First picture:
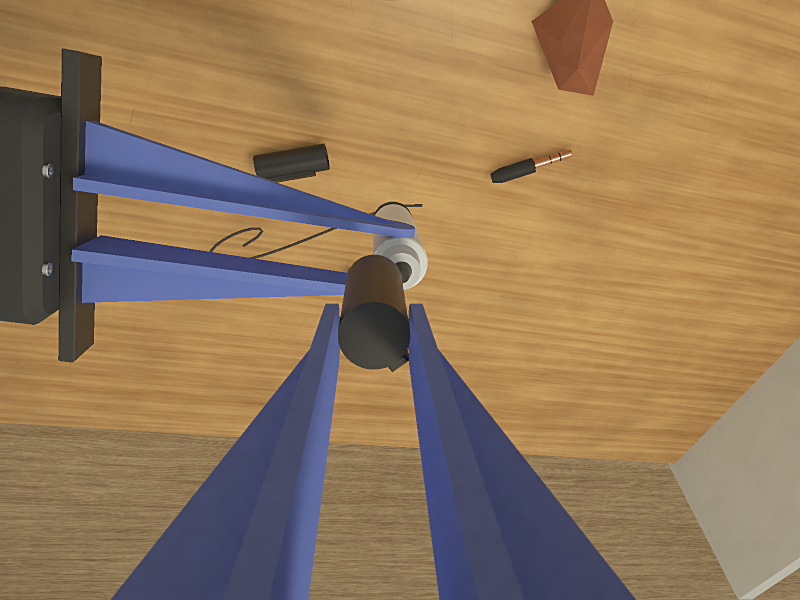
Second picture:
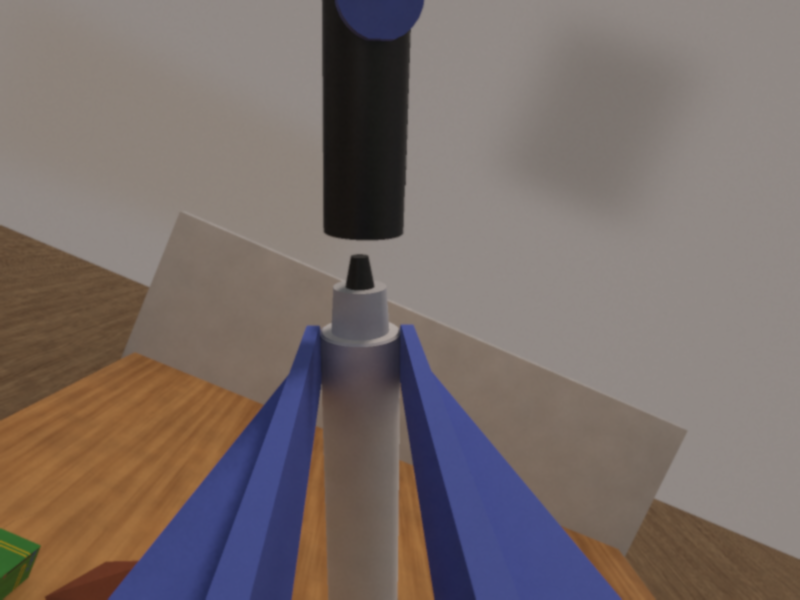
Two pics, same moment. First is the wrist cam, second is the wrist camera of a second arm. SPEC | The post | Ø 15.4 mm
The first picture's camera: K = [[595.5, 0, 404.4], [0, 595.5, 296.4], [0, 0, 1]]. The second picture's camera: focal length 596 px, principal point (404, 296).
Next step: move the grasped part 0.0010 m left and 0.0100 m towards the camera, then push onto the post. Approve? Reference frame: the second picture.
No. That move goes the wrong way. Move the grasped part 0.0010 m left and 0.0100 m away from the camera. Then guide it straight on.
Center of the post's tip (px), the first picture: (402, 277)
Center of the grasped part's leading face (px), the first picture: (374, 281)
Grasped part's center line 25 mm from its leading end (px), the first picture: (374, 304)
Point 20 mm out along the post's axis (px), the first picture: (405, 292)
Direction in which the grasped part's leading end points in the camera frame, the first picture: [-0.05, -0.31, 0.95]
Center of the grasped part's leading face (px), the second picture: (363, 232)
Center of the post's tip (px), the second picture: (359, 256)
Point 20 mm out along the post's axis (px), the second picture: (358, 177)
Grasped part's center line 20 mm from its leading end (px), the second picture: (364, 146)
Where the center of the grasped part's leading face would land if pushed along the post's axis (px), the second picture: (363, 265)
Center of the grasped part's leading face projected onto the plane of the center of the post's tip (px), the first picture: (374, 275)

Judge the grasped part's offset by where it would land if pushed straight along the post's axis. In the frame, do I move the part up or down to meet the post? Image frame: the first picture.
down

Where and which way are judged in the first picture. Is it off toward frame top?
Yes
